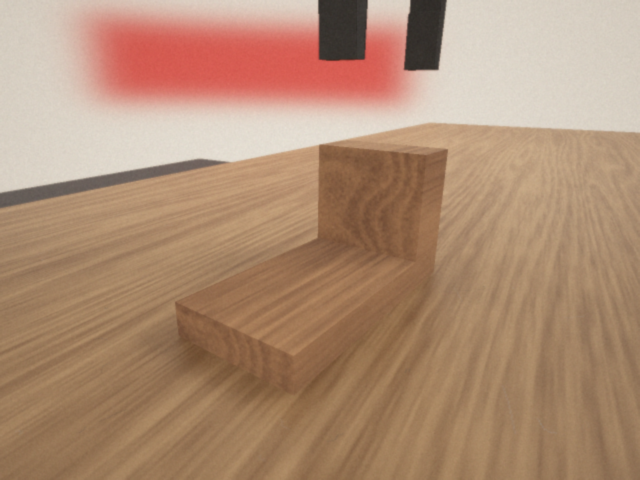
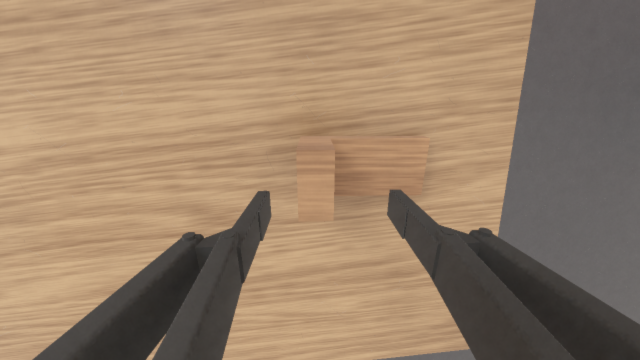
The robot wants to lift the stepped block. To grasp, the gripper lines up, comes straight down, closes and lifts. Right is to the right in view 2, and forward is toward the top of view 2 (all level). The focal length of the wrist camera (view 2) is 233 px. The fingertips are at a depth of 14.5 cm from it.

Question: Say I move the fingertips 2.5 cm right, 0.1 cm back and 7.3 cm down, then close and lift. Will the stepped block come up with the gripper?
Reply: No
